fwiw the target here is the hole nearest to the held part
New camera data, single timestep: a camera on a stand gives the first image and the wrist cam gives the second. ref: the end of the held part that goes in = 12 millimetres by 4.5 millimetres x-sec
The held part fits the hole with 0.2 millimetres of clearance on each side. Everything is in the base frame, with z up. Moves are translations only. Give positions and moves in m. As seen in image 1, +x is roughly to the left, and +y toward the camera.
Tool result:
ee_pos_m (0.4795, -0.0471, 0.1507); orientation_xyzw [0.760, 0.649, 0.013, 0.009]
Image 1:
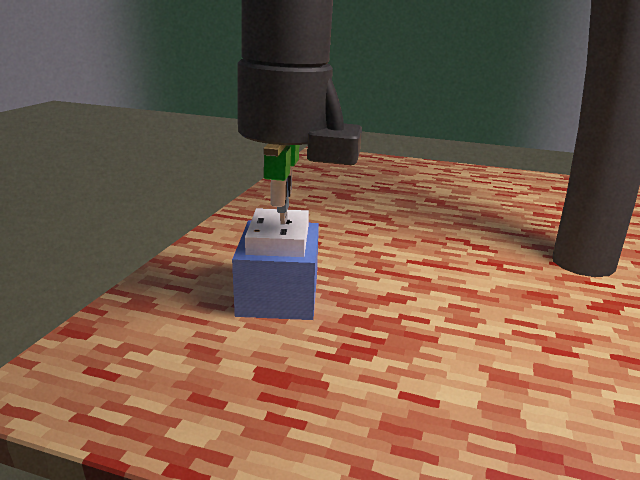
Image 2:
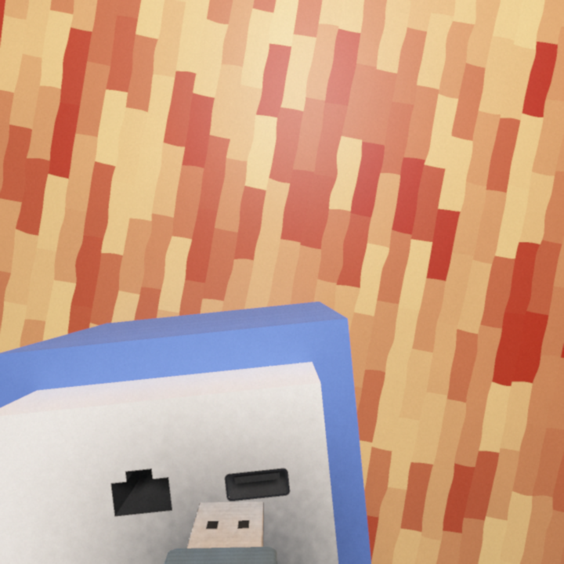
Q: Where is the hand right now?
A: (0.4795, -0.0471, 0.1507)
